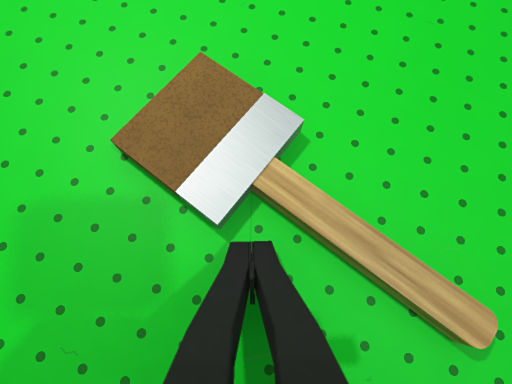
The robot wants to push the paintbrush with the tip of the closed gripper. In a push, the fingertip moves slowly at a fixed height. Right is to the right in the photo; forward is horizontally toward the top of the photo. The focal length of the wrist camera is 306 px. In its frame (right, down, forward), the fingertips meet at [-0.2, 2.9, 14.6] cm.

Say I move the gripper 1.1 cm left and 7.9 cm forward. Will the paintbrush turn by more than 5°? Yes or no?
Yes
